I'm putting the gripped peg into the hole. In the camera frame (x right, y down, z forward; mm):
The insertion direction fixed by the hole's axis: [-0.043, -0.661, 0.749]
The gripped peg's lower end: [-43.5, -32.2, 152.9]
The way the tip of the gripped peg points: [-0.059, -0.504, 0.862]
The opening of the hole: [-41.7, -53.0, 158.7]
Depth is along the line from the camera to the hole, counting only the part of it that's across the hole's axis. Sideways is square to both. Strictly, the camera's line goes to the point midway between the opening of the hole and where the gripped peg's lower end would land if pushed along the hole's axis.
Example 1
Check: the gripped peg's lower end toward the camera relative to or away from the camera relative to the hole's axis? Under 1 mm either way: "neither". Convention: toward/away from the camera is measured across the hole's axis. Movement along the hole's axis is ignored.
Away
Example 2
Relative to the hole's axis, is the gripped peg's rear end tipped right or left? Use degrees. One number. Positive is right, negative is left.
-4.2
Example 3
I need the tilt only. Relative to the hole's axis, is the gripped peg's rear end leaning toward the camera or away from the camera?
Toward
